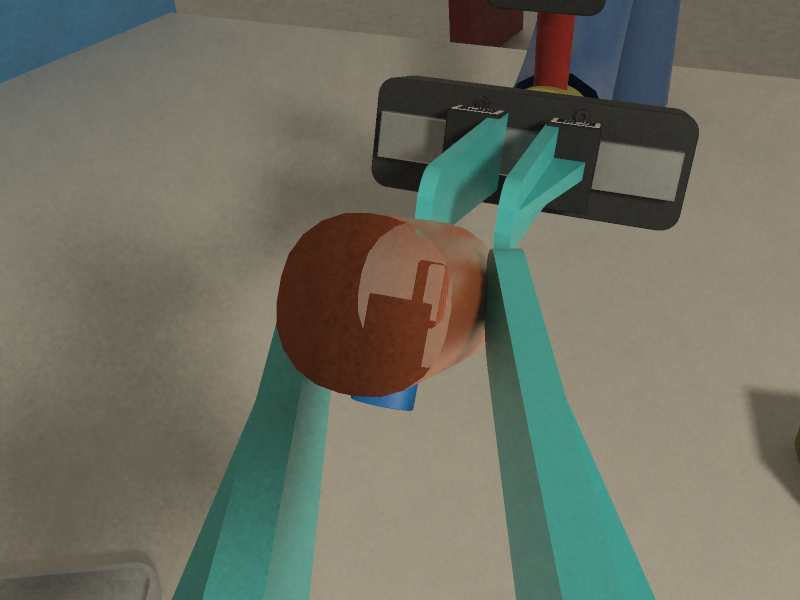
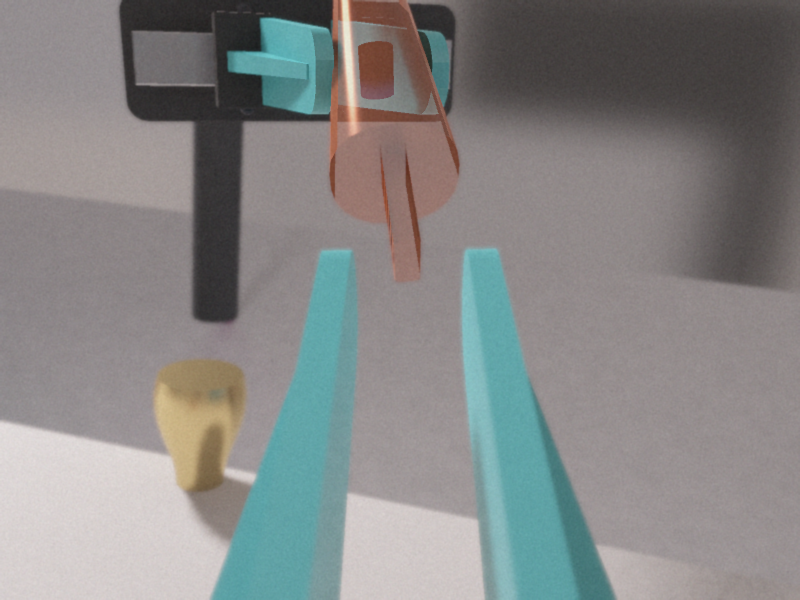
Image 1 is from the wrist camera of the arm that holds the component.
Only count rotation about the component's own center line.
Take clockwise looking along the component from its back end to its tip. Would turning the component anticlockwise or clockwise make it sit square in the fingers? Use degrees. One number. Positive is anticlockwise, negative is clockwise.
11
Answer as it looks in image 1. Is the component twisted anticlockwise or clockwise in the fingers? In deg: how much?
11 deg clockwise
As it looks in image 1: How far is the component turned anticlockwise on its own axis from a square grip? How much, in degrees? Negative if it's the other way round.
-11
